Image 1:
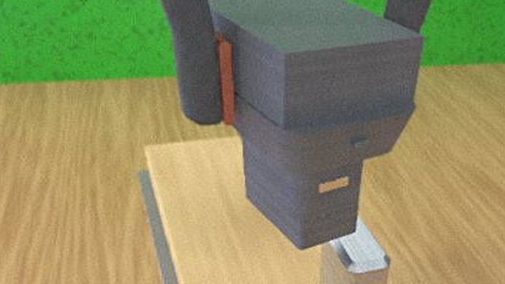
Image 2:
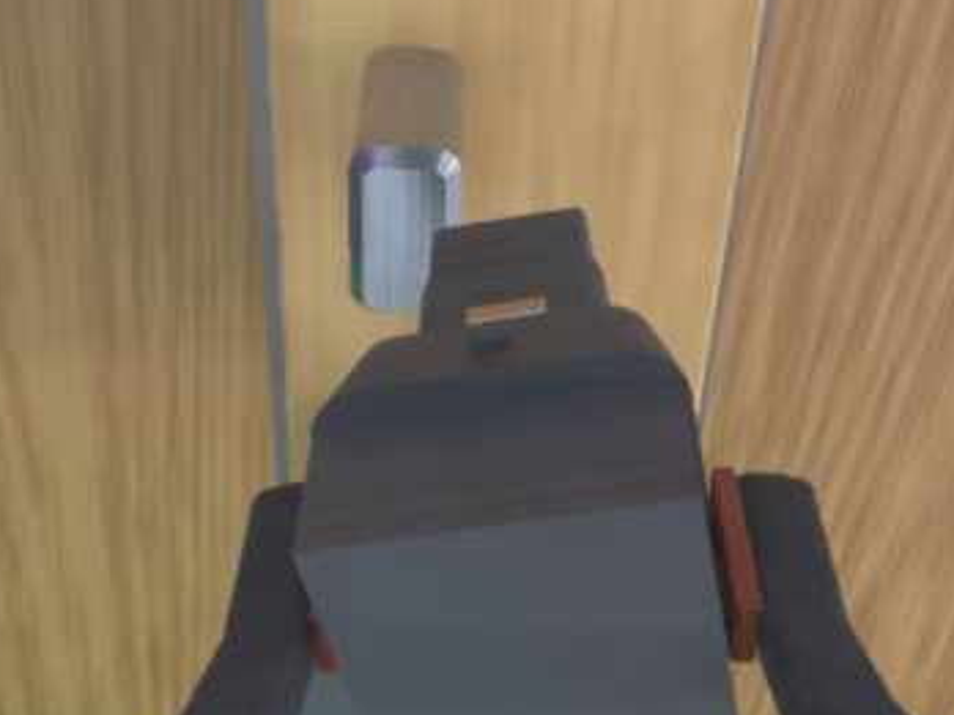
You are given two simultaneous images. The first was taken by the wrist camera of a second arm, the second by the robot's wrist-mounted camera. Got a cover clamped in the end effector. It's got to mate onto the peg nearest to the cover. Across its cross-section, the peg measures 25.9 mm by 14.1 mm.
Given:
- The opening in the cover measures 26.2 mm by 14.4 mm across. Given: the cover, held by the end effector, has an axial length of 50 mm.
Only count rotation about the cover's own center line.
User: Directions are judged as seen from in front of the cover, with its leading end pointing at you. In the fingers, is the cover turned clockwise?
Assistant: Yes

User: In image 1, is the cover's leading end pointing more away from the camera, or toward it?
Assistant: Away

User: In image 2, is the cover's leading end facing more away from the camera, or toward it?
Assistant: Away

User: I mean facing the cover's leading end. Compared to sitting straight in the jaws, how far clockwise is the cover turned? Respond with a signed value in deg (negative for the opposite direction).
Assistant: +10
